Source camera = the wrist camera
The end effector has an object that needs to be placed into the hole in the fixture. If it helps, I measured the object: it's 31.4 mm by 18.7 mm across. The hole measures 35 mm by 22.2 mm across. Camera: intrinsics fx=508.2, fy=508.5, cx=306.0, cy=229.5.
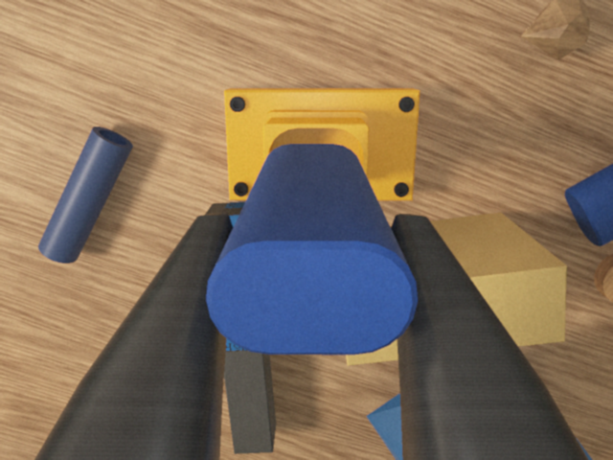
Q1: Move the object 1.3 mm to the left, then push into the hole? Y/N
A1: No. That move goes the wrong way. Shift the object 1.3 mm to the right. Then slide it straight in.
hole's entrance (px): x=315, y=158
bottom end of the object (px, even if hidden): x=312, y=173
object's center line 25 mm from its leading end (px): x=312, y=192
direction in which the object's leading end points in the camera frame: [0.01, -0.32, 0.95]
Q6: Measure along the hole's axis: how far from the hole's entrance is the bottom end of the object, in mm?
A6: Can't tell exactly from nearly end-on: roughly 16 to 36 mm. A look from the side would help.
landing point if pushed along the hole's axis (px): x=312, y=157
